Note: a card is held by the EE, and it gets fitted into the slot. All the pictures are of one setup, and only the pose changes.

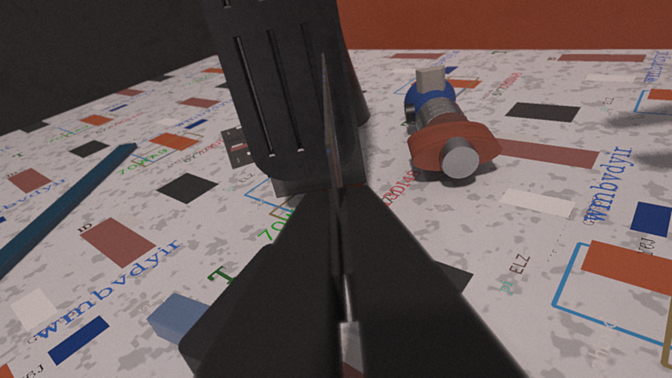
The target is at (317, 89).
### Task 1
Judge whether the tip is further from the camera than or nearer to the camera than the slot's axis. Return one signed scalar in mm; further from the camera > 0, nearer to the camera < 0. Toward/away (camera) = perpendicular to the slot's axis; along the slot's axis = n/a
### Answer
9.3

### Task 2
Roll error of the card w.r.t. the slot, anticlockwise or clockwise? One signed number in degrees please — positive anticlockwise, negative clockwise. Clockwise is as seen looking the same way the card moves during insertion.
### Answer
-3

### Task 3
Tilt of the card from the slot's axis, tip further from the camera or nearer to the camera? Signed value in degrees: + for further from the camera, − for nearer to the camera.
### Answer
0

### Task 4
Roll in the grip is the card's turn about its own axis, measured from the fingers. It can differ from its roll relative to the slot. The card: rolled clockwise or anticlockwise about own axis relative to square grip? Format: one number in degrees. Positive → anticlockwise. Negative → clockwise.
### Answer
0

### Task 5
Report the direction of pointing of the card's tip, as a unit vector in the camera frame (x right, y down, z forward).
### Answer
[-0.04, -0.52, 0.85]

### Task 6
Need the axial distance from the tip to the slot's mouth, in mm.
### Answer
8.9

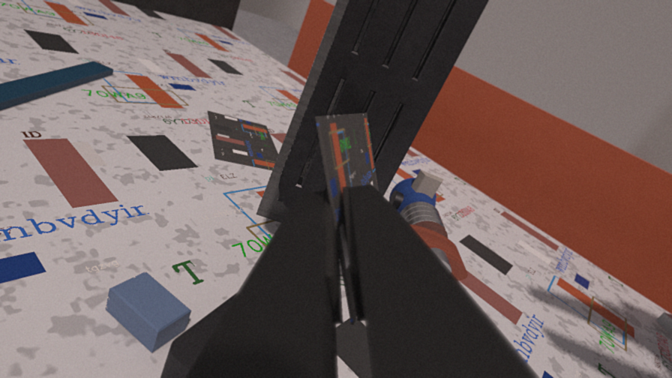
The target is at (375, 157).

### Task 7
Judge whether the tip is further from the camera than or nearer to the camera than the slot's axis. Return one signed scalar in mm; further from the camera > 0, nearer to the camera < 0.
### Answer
3.0

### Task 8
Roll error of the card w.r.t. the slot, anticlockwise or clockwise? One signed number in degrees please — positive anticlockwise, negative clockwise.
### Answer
34

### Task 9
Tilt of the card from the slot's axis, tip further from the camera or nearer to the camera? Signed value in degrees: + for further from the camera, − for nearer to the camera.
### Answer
19

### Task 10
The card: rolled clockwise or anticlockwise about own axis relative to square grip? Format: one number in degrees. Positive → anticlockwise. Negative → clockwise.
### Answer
2

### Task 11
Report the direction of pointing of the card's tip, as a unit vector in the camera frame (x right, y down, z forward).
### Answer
[0.21, -0.20, 0.96]

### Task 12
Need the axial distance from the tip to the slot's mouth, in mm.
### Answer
8.6

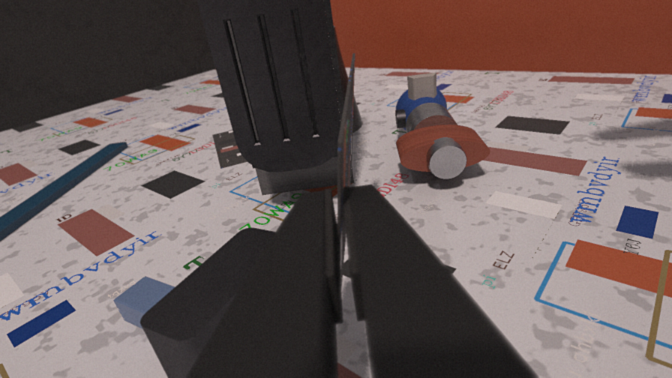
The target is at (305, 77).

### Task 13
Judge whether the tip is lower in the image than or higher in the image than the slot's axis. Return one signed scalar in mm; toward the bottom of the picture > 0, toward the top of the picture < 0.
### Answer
14.7

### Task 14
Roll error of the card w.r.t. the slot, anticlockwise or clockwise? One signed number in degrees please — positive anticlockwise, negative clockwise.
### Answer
-8

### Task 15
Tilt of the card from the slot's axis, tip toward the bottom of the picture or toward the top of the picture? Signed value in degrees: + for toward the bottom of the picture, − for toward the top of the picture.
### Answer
-4

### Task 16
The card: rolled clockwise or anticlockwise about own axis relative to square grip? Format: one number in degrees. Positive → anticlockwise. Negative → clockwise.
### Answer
-8

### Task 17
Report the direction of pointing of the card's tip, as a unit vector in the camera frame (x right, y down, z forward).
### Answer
[0.07, -0.52, 0.85]

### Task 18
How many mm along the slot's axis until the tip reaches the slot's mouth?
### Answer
Unclear from nearly end-on: about 7 to 26 mm. A look from the side would settle it.

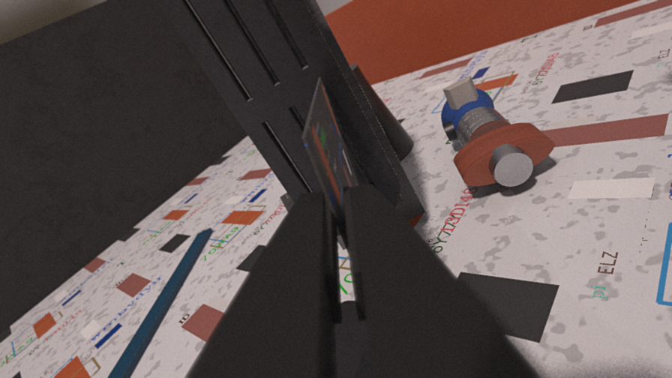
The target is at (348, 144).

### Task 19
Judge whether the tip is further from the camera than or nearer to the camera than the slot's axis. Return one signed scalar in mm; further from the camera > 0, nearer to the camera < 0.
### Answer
-6.0

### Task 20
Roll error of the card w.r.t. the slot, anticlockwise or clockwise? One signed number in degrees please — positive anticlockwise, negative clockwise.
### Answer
-10

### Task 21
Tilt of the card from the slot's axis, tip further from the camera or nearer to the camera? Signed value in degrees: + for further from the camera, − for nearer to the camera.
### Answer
2

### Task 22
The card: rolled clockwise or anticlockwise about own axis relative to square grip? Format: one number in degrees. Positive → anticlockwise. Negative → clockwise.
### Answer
11

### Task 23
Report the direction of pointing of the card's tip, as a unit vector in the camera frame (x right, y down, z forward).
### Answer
[0.00, -0.42, 0.91]

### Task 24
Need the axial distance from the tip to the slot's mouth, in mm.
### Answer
4.0

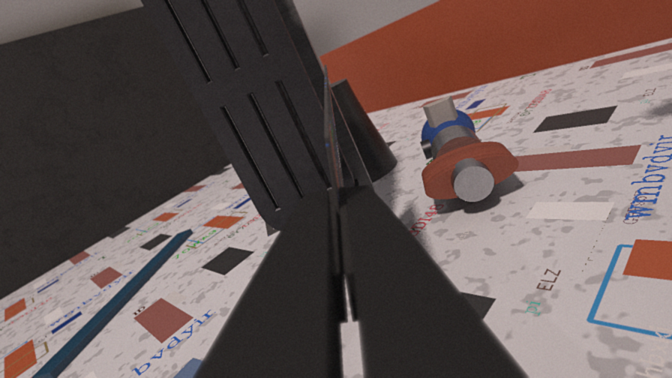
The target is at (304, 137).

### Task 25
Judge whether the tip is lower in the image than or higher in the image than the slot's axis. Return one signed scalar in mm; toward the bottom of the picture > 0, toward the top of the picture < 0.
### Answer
-6.2

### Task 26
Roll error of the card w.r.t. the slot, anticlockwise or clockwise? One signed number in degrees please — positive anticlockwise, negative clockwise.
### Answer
-16

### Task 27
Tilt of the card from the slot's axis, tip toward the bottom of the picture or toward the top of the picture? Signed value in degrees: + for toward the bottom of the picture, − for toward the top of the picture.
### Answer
-6

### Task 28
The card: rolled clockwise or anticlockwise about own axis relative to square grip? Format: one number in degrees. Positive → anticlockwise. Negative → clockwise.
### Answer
0

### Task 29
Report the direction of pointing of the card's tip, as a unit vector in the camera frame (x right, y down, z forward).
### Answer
[-0.03, -0.46, 0.89]

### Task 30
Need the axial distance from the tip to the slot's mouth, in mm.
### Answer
4.1

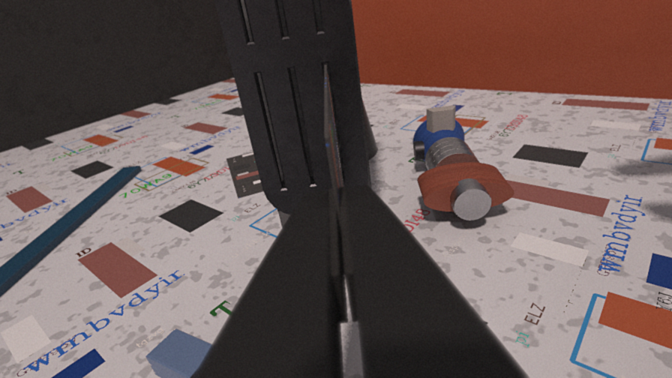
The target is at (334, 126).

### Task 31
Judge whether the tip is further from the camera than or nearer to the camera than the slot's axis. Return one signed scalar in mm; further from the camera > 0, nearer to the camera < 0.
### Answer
0.0

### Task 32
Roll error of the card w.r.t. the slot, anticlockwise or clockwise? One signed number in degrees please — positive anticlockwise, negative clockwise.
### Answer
0

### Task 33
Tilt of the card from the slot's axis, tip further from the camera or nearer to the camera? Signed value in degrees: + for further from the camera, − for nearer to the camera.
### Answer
0

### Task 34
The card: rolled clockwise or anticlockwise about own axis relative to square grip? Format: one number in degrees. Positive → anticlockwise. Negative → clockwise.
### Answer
0

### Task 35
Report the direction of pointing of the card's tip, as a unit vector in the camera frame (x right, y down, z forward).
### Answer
[-0.03, -0.46, 0.89]

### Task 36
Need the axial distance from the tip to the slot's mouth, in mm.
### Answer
0.1

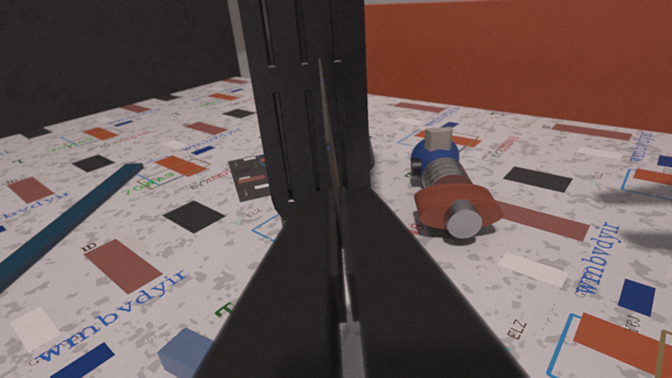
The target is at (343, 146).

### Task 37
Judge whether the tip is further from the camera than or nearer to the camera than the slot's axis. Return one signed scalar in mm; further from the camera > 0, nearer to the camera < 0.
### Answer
-15.9

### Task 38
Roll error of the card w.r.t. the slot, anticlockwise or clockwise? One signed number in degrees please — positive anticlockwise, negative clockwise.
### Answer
4

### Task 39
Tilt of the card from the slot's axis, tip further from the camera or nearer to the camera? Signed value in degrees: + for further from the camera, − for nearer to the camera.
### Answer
-2

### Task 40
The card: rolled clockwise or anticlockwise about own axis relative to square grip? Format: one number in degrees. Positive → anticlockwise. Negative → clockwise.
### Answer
0

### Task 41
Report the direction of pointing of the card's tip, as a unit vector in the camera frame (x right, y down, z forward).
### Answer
[-0.06, -0.50, 0.87]

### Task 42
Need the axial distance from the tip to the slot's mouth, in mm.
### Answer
8.4

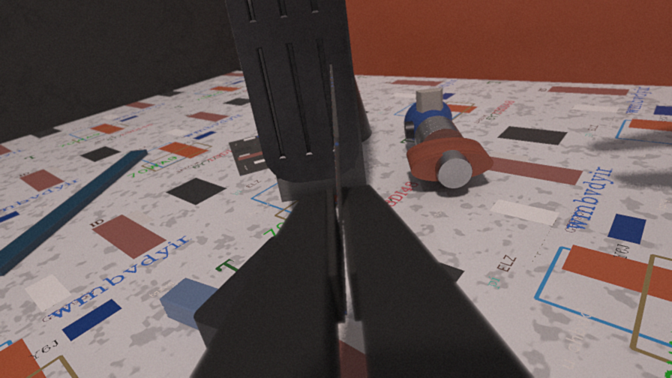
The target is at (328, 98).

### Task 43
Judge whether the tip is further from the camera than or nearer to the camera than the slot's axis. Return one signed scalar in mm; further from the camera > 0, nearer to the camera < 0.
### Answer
6.3

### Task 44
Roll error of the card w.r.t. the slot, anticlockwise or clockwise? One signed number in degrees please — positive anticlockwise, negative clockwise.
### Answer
-5

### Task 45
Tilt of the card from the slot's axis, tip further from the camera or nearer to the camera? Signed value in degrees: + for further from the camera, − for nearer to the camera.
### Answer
0

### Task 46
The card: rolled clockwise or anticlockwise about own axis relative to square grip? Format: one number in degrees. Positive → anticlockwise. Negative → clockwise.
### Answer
-5

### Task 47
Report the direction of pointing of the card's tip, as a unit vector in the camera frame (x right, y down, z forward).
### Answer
[-0.03, -0.46, 0.89]

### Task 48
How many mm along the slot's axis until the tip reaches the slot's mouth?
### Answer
Unclear from nearly end-on: about 21 to 42 mm. A look from the side would settle it.
